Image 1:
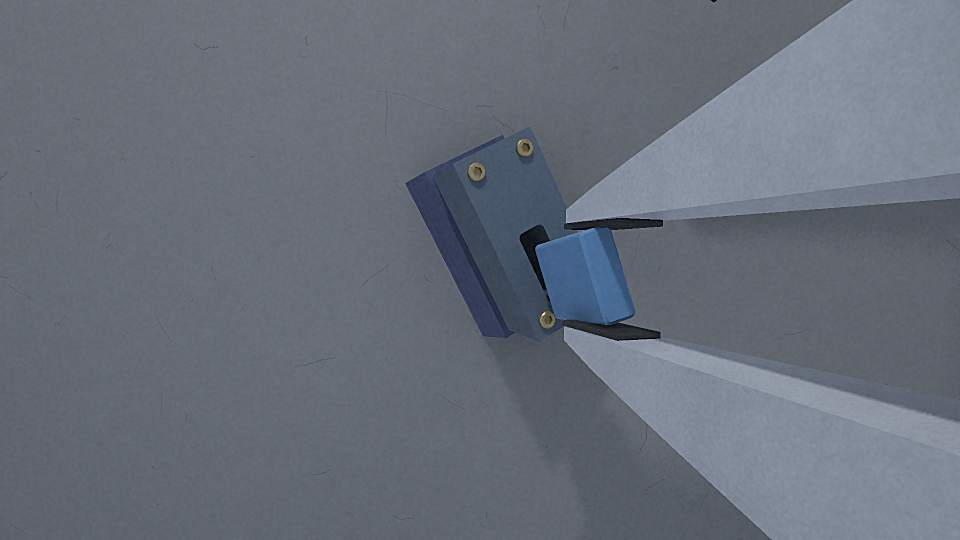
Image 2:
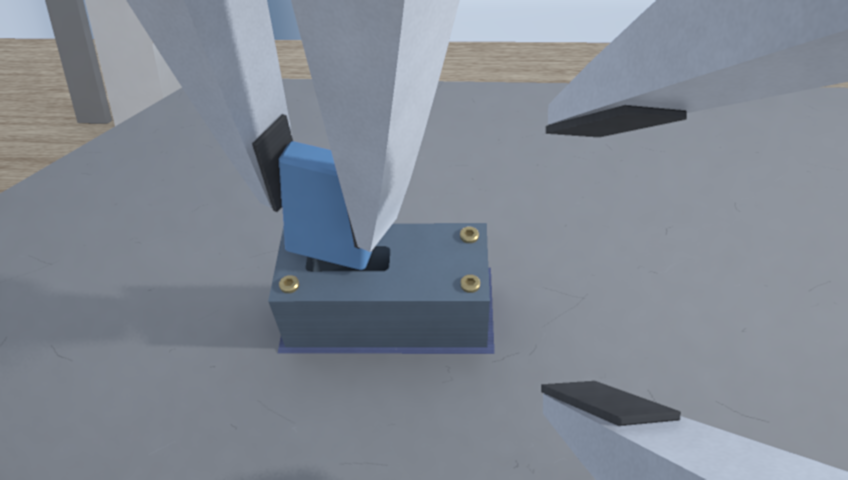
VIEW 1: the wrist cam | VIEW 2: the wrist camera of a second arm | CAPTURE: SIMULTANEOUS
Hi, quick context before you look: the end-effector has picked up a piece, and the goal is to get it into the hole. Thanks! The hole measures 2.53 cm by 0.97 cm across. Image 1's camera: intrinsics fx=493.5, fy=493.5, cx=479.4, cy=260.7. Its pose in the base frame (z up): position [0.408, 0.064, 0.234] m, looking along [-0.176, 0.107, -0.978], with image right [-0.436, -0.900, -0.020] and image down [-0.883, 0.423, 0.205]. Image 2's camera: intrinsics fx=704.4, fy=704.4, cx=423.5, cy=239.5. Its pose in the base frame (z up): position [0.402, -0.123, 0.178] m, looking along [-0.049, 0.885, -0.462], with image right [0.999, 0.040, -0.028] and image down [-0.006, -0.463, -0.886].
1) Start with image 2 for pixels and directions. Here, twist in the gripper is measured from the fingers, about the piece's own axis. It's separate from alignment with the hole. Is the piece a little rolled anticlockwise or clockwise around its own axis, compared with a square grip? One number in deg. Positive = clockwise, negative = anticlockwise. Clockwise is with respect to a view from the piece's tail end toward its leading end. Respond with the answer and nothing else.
-17
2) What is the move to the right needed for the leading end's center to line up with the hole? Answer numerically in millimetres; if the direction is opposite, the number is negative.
+5
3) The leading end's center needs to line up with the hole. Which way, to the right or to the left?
right
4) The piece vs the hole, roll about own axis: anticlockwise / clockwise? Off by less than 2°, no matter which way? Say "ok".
clockwise
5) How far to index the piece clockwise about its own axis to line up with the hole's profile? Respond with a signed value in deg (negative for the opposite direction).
-12
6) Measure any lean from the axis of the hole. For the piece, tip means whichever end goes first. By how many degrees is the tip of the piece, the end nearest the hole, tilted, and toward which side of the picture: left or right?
9° to the left
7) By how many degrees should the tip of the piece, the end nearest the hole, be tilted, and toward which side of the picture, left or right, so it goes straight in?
9° to the right
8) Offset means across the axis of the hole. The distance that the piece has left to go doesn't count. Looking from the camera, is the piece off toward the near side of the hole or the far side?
Far side
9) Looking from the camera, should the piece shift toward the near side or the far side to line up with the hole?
Near side
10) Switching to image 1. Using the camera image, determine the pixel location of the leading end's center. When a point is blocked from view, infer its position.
(556, 279)
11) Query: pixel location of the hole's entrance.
(545, 263)
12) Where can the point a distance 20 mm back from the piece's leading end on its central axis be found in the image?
(582, 276)
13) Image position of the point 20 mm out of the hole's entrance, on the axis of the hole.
(577, 265)
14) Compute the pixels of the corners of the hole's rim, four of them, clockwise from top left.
(517, 235), (541, 222), (572, 289), (549, 304)
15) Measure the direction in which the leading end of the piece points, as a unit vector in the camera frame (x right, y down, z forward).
[-0.21, 0.07, 0.97]
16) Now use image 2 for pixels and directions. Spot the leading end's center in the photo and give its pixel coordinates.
(328, 251)
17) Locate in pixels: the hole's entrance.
(348, 258)
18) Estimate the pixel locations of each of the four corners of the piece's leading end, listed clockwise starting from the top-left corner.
(296, 233), (369, 251), (362, 269), (287, 250)
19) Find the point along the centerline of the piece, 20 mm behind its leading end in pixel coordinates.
(328, 203)
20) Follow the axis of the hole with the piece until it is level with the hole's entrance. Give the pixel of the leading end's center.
(330, 258)
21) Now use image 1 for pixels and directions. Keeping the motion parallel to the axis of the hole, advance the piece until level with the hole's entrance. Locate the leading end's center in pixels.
(552, 278)
